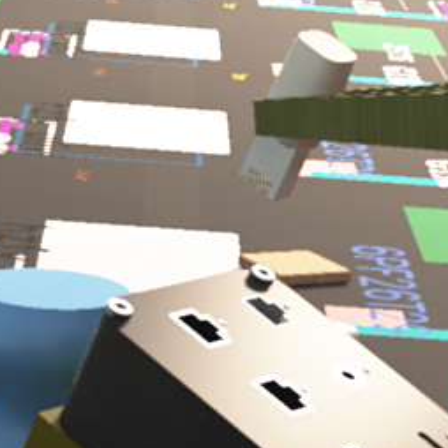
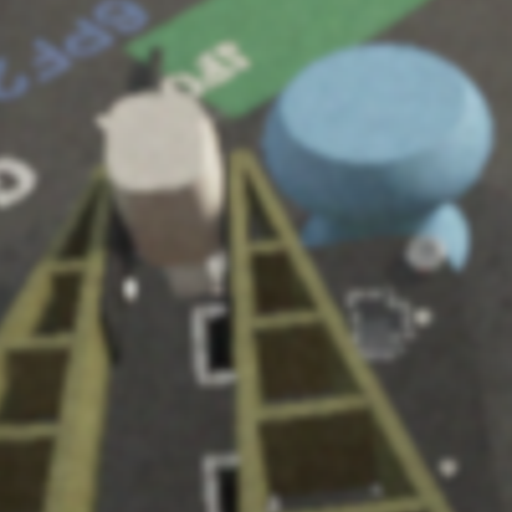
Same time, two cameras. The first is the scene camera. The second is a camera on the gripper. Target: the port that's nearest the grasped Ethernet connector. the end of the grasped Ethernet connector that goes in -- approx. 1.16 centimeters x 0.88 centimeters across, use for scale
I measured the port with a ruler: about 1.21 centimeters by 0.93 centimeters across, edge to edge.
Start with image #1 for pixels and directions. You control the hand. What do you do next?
It's lined up and straight, so push it straight in.
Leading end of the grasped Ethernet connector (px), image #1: (263, 186)
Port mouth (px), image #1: (200, 328)
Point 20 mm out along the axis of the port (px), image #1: (230, 262)
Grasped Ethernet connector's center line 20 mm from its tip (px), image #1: (295, 117)
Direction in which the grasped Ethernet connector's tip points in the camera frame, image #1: [-0.40, 0.78, 0.48]
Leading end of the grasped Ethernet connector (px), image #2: (194, 258)
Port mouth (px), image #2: (222, 343)
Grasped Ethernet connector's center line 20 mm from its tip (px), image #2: (177, 205)
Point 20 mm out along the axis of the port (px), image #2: (210, 308)
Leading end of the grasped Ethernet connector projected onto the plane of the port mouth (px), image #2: (222, 342)
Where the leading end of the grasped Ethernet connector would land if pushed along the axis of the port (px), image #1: (200, 327)

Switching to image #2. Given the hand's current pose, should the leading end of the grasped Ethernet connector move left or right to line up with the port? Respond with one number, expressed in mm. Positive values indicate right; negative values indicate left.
-0.1
